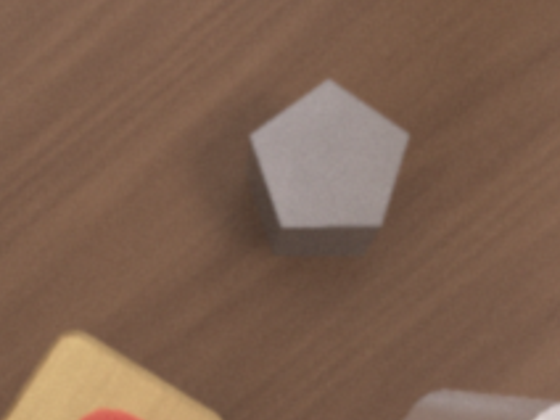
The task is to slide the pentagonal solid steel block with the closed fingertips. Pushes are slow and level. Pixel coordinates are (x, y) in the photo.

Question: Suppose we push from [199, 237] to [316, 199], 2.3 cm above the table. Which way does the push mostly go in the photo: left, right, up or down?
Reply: right

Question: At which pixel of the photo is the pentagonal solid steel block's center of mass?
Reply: [323, 178]

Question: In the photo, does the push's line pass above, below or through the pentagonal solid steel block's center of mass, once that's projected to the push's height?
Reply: Below it

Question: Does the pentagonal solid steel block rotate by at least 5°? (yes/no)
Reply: yes
